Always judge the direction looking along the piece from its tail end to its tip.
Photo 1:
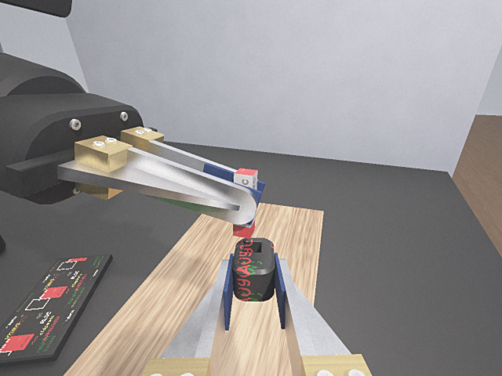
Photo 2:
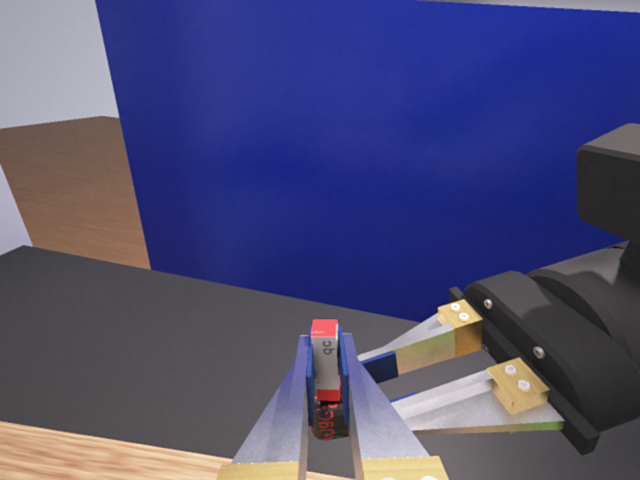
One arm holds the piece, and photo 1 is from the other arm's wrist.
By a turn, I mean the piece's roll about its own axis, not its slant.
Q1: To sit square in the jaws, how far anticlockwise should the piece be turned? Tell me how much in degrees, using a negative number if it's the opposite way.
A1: 6
